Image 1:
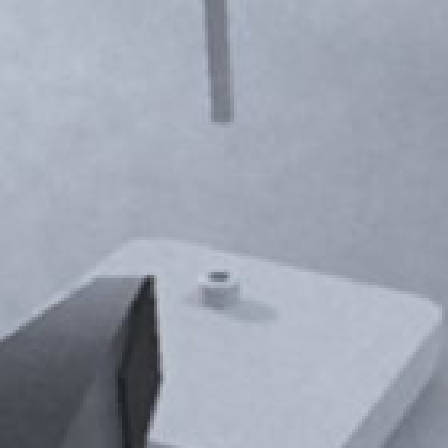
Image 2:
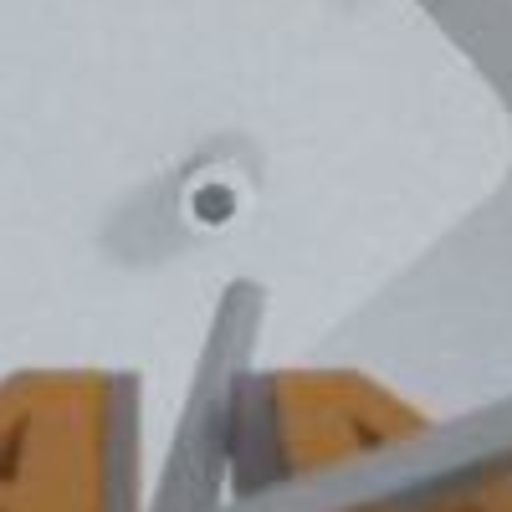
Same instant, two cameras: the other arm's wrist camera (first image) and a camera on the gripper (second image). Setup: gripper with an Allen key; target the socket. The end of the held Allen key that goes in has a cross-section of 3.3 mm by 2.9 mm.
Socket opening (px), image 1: (219, 276)
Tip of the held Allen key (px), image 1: (222, 119)
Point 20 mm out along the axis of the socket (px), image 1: (219, 154)
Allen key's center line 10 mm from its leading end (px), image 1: (219, 55)
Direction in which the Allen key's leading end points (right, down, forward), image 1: [0.00, 0.80, 0.60]
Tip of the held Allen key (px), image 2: (243, 298)
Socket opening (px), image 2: (213, 203)
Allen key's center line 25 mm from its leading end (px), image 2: (223, 369)
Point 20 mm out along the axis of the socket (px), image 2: (220, 266)
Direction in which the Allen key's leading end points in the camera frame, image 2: [0.09, -0.16, 0.98]
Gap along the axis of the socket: 25 mm
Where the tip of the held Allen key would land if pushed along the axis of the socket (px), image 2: (232, 216)
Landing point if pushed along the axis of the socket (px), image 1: (222, 271)

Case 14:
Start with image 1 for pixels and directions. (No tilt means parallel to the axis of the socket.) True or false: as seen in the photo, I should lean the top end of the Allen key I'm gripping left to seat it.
False

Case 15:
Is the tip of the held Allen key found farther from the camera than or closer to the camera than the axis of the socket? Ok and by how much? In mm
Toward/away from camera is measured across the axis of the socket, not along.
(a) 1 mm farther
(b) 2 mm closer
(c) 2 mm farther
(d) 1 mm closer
c

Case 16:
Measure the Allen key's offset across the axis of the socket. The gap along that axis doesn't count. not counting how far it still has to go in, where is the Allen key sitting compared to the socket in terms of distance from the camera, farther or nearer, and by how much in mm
farther, 2 mm

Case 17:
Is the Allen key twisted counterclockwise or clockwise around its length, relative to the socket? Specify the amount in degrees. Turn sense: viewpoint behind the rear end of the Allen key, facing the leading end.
Hard to tell from this view: probably between 36 degrees clockwise and 5 degrees clockwise. I'd look again from closer, or from another side.

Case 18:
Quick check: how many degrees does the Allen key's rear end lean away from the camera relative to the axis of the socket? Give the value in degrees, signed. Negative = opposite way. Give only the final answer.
-7

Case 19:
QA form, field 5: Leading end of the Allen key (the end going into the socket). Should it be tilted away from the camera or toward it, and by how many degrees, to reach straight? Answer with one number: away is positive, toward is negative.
-7°
